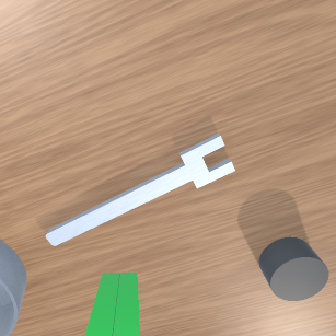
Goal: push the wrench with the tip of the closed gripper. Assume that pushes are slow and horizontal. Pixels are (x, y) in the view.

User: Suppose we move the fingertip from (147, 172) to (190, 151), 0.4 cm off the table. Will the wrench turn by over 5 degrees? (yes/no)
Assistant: no
